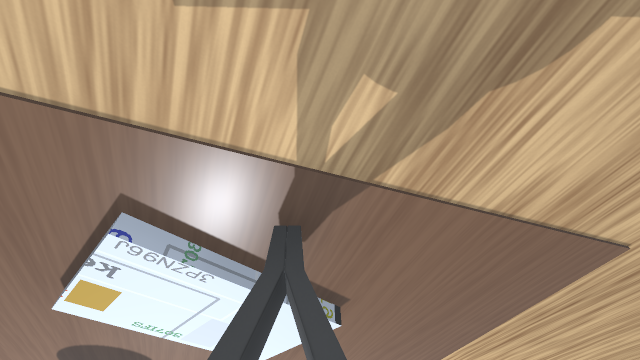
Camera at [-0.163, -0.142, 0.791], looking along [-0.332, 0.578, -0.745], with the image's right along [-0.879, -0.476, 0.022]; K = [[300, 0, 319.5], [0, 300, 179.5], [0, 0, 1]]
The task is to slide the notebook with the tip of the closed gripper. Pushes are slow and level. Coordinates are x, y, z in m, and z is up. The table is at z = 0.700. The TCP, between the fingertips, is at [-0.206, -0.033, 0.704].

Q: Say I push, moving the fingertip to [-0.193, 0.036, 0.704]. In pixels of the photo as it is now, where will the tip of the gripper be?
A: [219, 298]

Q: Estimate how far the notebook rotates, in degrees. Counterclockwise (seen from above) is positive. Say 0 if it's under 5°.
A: 0
